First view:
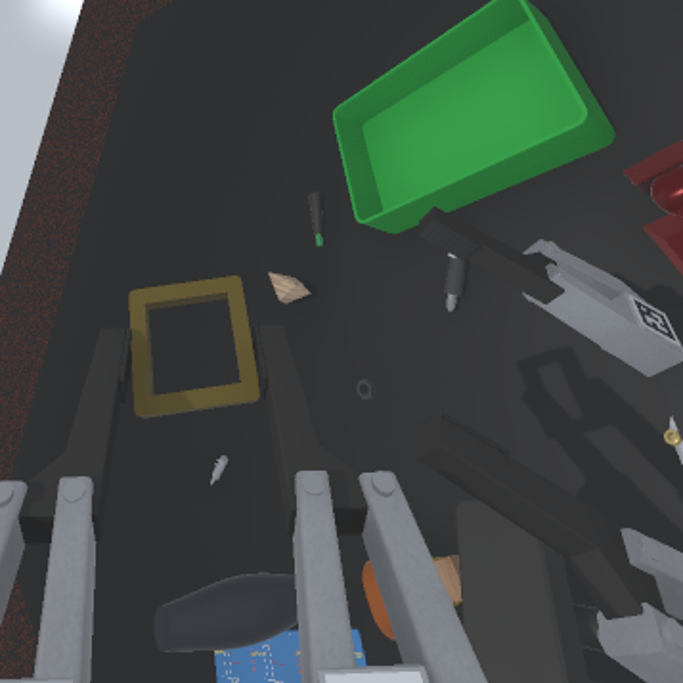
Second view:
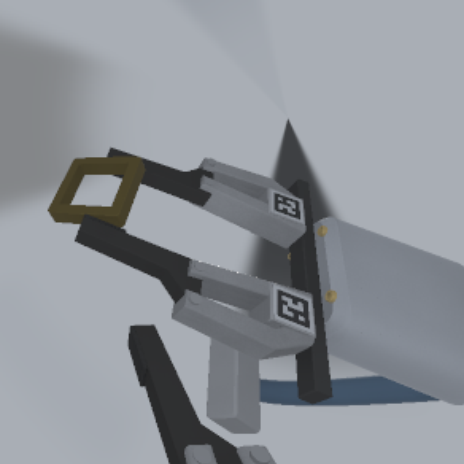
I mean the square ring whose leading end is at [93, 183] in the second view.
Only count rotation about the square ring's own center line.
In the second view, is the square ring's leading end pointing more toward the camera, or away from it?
Toward

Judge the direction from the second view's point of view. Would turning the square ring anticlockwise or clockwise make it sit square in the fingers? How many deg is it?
6° anticlockwise

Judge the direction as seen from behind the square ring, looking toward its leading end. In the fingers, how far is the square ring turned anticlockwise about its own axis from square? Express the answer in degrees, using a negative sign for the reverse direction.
6

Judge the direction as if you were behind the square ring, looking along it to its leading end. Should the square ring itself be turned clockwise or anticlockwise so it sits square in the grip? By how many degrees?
6° clockwise

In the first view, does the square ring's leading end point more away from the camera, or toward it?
Away
